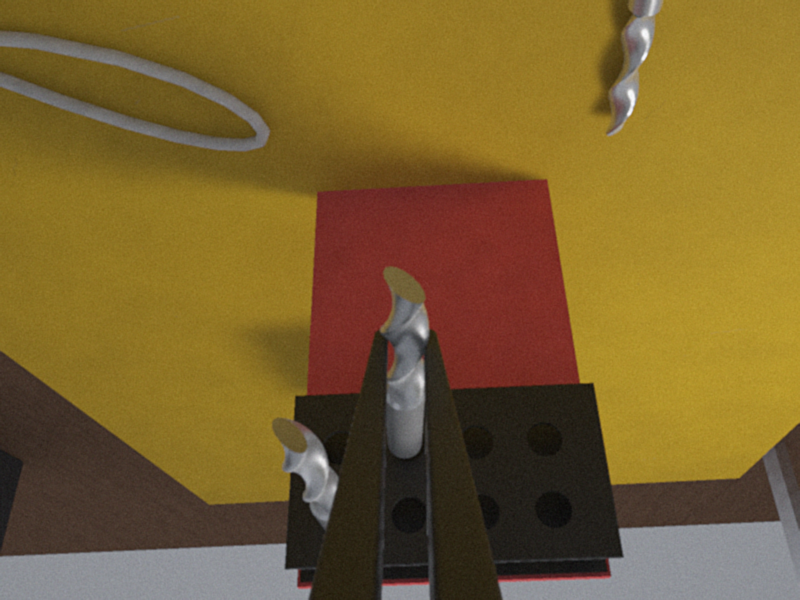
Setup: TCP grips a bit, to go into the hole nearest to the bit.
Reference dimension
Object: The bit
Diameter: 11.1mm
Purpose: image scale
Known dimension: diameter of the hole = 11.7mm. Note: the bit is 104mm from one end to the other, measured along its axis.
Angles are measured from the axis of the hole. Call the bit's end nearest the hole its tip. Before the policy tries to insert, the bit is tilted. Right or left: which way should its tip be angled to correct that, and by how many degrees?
Right, 3 degrees
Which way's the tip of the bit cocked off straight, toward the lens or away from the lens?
Away
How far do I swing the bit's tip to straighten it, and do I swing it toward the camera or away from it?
2°, toward the camera
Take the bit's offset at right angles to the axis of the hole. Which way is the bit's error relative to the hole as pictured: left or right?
Left
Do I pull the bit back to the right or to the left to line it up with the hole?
right
